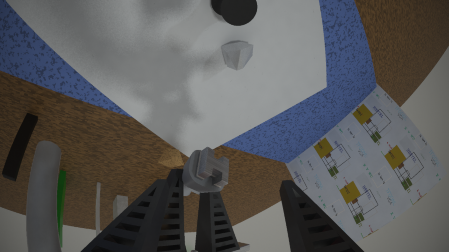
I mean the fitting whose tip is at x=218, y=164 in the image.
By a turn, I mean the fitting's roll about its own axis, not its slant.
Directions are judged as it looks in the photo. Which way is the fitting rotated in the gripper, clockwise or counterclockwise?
clockwise
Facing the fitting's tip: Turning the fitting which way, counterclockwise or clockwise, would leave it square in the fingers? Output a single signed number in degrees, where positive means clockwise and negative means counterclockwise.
-19.8
